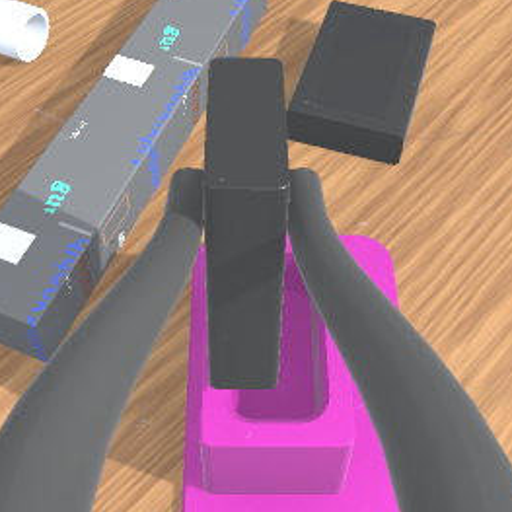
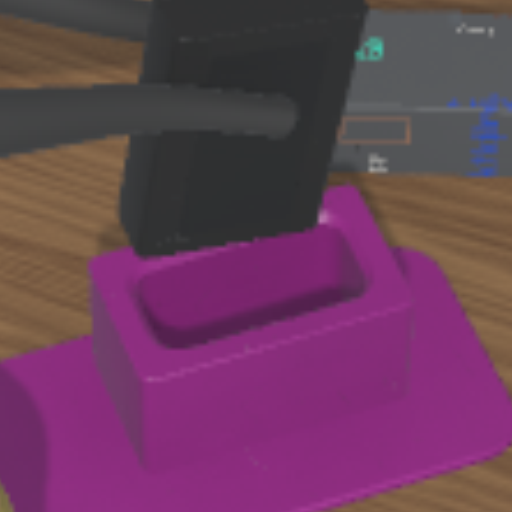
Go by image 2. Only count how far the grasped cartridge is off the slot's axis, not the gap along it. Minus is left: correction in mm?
6.4 mm

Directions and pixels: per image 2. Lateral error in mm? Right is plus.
-6.4 mm

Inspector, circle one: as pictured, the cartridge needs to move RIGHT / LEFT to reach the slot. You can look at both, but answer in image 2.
Right

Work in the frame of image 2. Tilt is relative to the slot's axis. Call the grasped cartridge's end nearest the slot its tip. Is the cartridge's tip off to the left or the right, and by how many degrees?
The left, 8.5°

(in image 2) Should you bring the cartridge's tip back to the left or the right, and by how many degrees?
The right, 8.5°

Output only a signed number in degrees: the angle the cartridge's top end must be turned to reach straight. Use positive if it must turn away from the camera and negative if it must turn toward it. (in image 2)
-2.6

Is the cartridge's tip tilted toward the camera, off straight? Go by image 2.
Yes.

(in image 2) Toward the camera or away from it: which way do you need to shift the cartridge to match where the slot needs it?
Toward
